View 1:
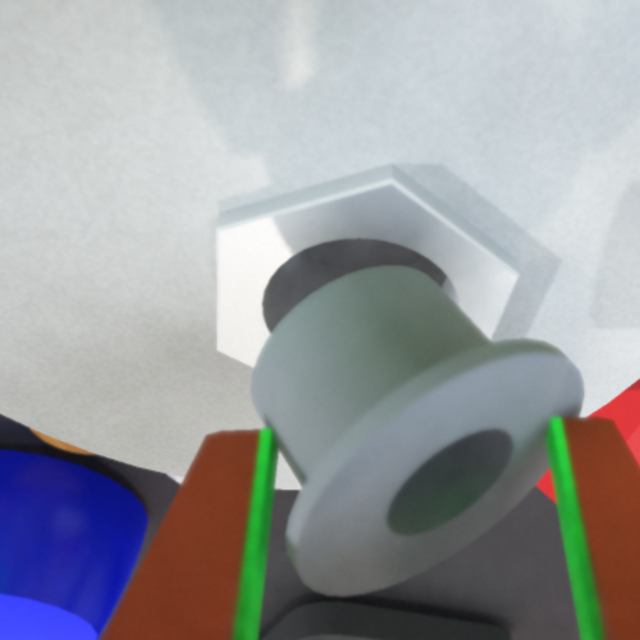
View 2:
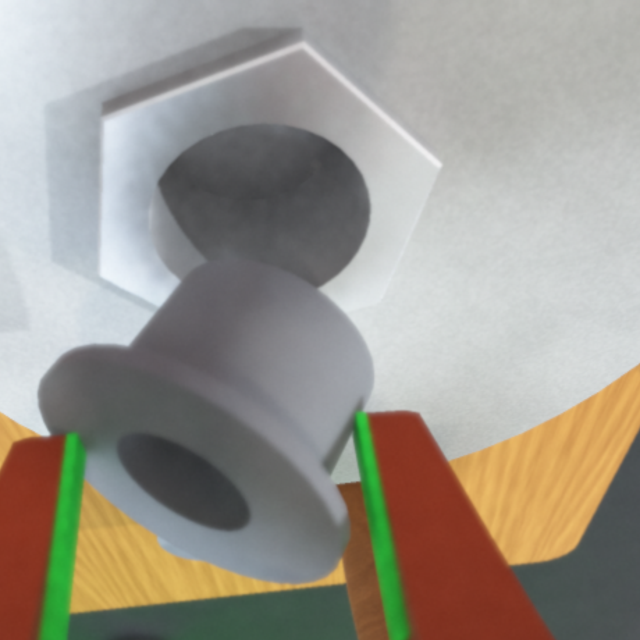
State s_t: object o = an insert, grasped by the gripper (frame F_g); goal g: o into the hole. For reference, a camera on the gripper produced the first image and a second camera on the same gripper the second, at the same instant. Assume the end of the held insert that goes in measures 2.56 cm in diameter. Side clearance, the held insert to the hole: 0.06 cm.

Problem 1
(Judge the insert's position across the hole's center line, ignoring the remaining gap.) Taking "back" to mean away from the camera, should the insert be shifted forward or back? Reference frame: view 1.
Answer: back
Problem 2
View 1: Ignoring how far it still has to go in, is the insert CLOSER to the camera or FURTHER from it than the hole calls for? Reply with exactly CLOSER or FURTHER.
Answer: CLOSER
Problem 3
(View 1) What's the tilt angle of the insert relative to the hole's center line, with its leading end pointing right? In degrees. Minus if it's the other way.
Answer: -30
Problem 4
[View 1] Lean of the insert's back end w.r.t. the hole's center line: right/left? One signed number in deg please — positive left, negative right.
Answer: -30
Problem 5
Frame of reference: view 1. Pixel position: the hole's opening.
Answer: (362, 315)
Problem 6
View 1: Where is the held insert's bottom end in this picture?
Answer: (355, 357)
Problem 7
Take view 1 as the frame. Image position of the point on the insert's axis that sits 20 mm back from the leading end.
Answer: (450, 481)
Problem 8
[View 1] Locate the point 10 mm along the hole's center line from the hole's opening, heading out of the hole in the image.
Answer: (361, 371)
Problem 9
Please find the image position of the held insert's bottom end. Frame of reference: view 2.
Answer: (270, 347)
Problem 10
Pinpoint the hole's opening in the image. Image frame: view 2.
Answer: (260, 225)
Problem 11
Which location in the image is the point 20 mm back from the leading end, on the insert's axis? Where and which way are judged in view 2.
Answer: (183, 481)
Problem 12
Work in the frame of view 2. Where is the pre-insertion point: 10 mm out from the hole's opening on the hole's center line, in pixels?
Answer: (266, 281)
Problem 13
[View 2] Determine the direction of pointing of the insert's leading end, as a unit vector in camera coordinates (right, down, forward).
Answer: [0.45, -0.70, 0.55]
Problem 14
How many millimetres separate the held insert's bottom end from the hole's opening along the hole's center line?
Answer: 13.7 mm
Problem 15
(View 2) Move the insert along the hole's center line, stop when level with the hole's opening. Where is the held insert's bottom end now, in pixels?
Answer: (262, 268)
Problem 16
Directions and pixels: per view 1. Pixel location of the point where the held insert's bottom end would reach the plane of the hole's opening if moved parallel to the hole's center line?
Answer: (358, 277)
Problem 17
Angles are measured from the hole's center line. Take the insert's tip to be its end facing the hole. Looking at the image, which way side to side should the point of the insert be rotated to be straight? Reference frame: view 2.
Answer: Left
